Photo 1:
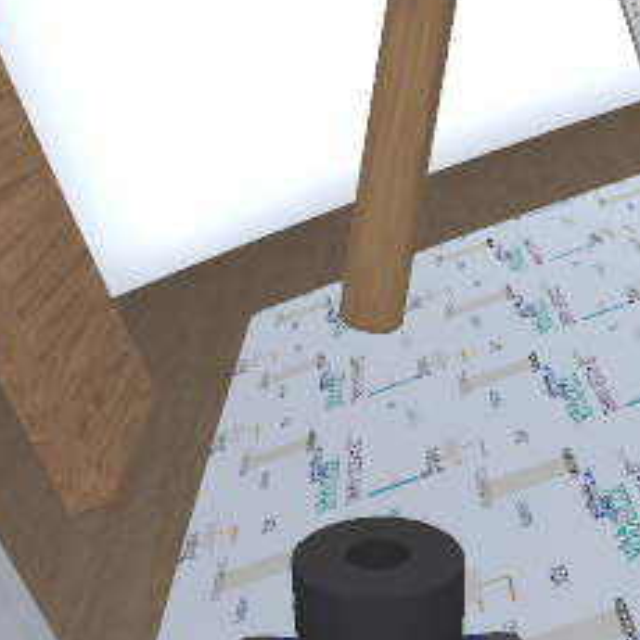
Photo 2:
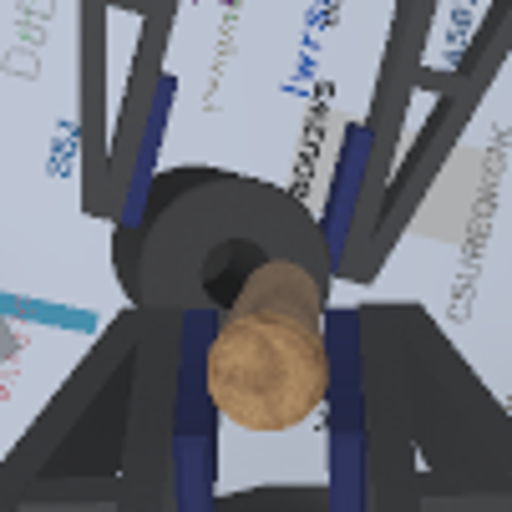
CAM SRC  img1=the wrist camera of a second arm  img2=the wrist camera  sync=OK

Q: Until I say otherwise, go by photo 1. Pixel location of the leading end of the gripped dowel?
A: (369, 325)
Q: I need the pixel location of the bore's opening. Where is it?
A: (377, 554)
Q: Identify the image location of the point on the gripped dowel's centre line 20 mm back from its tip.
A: (398, 145)
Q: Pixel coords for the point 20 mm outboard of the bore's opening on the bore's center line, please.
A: (373, 395)
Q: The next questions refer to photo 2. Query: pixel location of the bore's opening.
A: (236, 274)
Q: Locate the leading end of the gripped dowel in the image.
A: (280, 299)
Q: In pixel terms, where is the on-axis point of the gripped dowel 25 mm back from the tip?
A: (277, 317)
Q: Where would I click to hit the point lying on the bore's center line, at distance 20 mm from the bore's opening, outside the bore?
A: (264, 291)
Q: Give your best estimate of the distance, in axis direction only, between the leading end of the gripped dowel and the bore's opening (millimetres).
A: 28.3 mm
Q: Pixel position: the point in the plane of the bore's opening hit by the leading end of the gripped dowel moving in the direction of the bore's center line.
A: (239, 274)
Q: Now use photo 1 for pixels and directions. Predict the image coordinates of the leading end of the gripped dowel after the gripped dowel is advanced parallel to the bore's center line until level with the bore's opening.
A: (375, 554)
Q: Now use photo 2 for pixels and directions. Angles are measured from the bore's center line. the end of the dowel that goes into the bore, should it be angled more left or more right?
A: left
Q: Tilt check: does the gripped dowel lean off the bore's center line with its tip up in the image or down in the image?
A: down
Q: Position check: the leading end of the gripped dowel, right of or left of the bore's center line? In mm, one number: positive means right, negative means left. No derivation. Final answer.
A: 0.3
